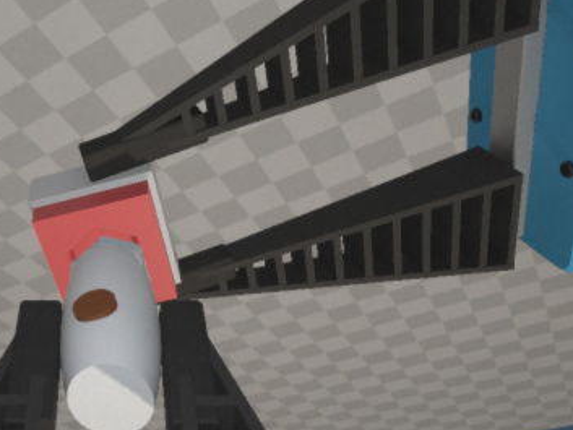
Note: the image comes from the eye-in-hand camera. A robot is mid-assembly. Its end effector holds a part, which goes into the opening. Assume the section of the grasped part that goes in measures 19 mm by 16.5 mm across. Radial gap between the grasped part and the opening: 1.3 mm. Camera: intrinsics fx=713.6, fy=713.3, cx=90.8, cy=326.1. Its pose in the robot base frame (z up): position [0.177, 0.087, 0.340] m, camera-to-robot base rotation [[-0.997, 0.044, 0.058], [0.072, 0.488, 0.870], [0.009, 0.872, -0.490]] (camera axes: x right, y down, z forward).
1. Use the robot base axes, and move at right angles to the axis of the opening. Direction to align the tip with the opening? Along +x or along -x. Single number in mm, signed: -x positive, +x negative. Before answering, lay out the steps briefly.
Move right ≈ -1.0 mm, along [-1.00, 0.05, 0.02]
Move farther from the camera ≈ 19.6 mm, along [0.05, 0.93, 0.36]
x: -1.0 × -1.0 + 19.6 × 0.05 = 2.0 mm
So: -2.0

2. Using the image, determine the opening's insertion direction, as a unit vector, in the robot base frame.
[0.00, 0.36, -0.93]

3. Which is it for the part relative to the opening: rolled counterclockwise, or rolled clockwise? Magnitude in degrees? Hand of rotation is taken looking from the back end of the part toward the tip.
0°

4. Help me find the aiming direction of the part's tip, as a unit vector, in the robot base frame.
[-0.01, 0.36, -0.93]

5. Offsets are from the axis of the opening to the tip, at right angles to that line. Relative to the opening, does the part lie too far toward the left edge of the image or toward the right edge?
It lies too far toward the right edge.

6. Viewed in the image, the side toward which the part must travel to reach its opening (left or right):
Left

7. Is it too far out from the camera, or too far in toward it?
Too far in toward the camera, 19.6 mm.

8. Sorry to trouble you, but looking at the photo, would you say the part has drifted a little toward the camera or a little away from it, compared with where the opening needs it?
toward
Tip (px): (111, 261)
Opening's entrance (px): (107, 261)
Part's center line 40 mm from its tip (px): (110, 381)
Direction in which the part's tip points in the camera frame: [0.02, -0.64, 0.77]
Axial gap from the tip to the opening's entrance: 28.5 mm
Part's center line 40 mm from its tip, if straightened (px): (112, 380)
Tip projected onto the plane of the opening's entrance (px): (110, 200)
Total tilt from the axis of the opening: 0°
